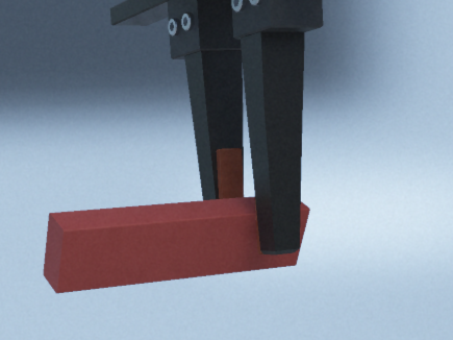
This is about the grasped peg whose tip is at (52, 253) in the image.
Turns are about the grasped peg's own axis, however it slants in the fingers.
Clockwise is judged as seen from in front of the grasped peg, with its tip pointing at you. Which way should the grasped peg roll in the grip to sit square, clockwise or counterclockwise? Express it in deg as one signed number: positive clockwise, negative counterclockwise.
-26
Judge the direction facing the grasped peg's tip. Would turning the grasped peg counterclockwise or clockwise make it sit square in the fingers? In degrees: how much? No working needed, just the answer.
26° counterclockwise
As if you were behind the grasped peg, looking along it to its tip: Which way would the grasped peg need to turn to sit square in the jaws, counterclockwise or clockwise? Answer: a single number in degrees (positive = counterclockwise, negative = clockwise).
-26
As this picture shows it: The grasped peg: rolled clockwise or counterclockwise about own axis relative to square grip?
Clockwise
